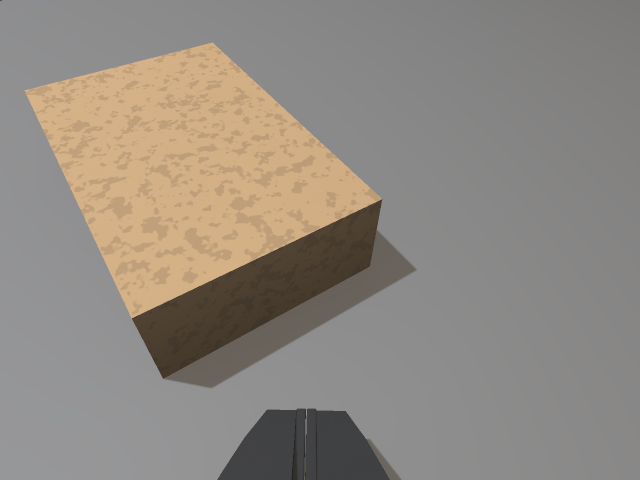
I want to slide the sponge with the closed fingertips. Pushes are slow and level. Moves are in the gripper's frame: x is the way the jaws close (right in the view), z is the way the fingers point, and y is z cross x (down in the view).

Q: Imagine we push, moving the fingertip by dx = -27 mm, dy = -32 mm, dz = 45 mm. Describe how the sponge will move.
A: It slides along with almost no turn.

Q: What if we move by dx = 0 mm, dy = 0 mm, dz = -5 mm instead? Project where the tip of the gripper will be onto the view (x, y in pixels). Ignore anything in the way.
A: [306, 451]

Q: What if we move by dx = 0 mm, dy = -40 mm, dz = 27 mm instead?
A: [310, 236]

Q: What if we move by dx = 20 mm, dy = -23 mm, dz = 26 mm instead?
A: [382, 301]
